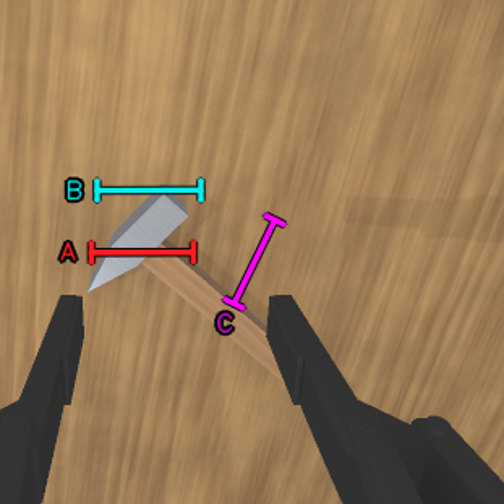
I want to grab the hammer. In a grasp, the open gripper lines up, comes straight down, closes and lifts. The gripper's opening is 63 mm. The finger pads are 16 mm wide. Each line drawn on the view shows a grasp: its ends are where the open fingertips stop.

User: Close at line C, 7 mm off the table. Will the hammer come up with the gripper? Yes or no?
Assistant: No
